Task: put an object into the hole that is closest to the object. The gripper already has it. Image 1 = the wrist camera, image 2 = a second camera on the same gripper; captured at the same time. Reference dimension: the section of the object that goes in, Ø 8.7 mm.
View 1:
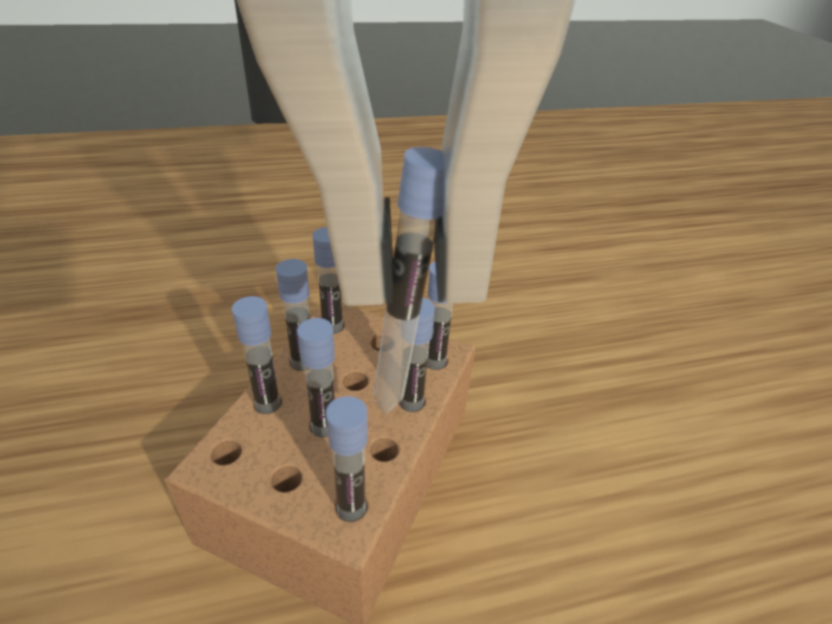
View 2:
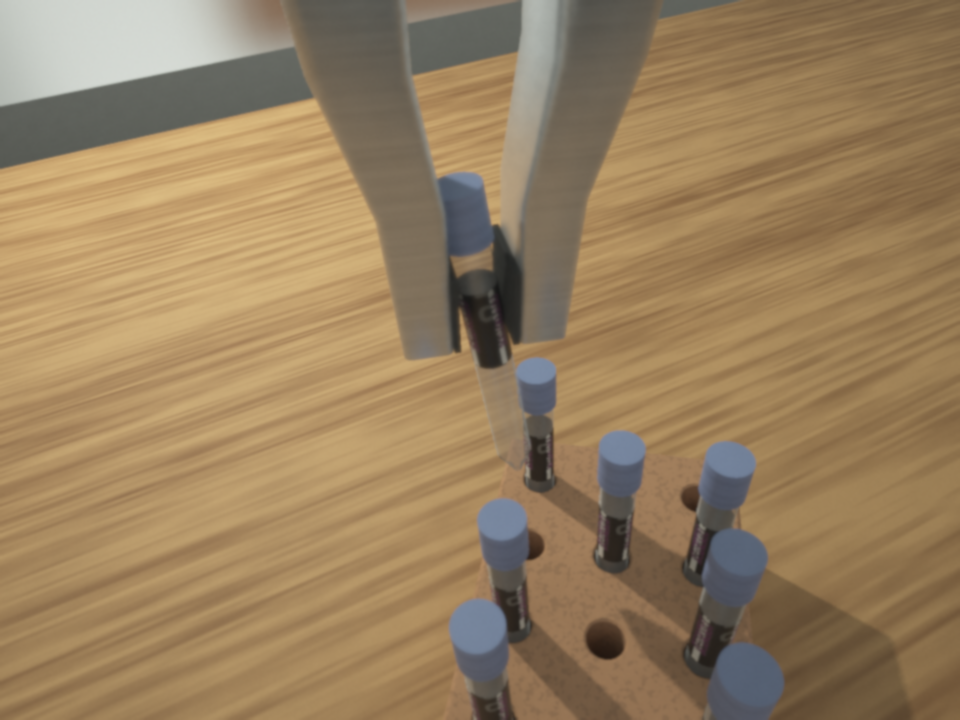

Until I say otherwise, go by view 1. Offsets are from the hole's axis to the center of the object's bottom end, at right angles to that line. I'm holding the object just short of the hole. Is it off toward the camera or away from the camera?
It's off toward the camera.
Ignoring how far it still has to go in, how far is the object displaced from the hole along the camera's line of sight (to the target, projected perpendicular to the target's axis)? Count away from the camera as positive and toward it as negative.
-5.7 mm
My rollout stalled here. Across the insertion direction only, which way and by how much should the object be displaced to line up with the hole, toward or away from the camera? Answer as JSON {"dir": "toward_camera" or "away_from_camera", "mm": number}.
{"dir": "away_from_camera", "mm": 5.7}
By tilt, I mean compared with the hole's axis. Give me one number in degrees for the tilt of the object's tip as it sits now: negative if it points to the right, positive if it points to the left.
+6°
